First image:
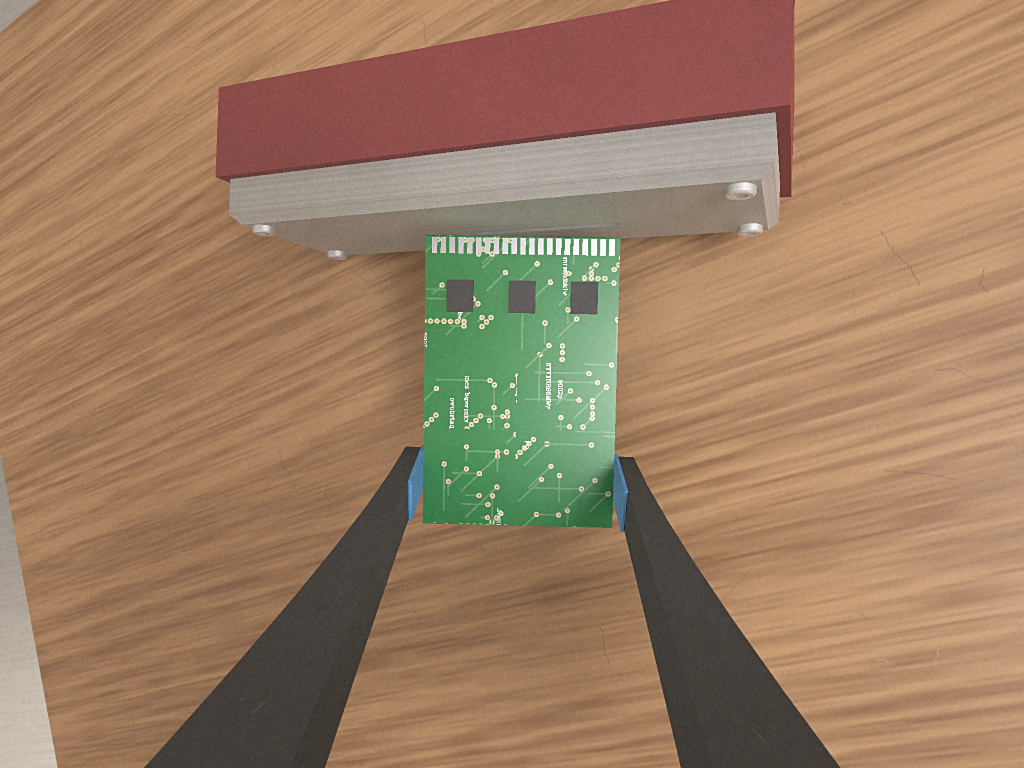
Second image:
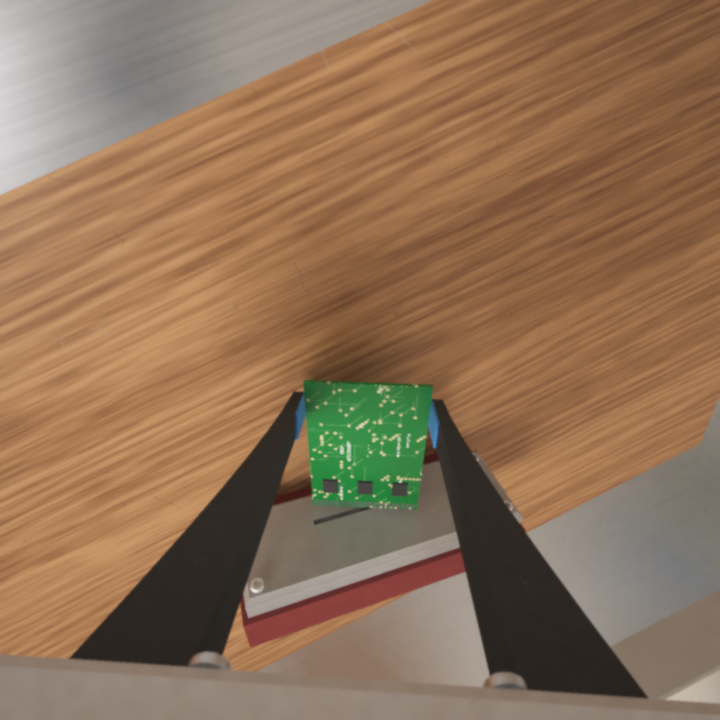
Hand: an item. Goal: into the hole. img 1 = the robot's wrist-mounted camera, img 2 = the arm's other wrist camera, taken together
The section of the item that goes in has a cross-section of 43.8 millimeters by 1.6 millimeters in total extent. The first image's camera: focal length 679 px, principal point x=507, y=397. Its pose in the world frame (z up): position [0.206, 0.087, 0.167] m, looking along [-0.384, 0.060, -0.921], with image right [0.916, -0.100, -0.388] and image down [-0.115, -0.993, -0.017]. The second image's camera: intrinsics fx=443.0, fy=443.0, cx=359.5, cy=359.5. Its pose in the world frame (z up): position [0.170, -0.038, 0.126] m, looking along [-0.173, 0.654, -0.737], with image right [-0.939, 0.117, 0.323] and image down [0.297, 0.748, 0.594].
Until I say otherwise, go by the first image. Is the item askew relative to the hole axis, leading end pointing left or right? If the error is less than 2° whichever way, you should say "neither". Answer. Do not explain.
neither

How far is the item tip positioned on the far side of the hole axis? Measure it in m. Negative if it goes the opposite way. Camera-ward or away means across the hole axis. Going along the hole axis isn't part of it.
0.0000

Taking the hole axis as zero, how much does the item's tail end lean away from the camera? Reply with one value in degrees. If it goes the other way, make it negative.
3

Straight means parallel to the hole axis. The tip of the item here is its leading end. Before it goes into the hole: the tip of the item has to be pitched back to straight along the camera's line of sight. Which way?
Away from the lens

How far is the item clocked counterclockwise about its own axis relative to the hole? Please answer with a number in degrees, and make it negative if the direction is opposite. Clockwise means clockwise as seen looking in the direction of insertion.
-22
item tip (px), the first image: x=522, y=237
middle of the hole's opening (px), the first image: x=523, y=230
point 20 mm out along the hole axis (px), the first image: x=520, y=318
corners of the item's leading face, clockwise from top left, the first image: x=427, y=234, x=619, y=237, x=618, y=239, x=428, y=236
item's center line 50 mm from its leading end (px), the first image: x=518, y=456
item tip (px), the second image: x=364, y=506
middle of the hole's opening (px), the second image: x=364, y=508
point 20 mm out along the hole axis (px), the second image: x=365, y=479
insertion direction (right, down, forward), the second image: [-0.02, 0.78, 0.62]
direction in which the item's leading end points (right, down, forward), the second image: [-0.01, 0.82, 0.57]
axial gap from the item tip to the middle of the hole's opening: 0.0015 m
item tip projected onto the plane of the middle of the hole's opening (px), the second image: x=364, y=508
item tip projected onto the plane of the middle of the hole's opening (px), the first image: x=523, y=230

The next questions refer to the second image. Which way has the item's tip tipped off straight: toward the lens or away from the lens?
Toward the lens, by 3°.

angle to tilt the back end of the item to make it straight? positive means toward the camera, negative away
+3°

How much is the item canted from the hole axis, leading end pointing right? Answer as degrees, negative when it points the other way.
1
